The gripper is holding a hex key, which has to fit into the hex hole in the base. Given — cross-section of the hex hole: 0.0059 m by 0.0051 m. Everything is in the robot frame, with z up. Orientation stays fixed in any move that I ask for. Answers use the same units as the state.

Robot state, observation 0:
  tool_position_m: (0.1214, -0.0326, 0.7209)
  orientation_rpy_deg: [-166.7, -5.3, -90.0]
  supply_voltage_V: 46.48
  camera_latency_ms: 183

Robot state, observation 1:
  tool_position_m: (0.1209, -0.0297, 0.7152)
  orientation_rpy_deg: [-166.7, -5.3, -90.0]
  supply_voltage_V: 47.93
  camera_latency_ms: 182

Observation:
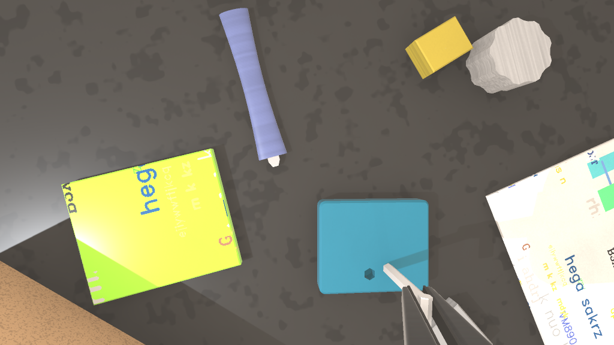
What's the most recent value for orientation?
[-166.7, -5.3, -90.0]
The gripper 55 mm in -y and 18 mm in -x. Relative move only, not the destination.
(-0.0180, -0.0550, 0.0000)
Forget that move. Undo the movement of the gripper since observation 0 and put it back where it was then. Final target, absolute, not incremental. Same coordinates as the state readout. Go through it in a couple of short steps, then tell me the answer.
Now at (0.1209, -0.0297, 0.7152)
Move by (0.0005, -0.0029, 0.0057)
x: 0.1209 + 0.0005 = 0.1214
y: -0.0297 - 0.0029 = -0.0326
z: 0.7152 + 0.0057 = 0.7209
Final answer: (0.1214, -0.0326, 0.7209)
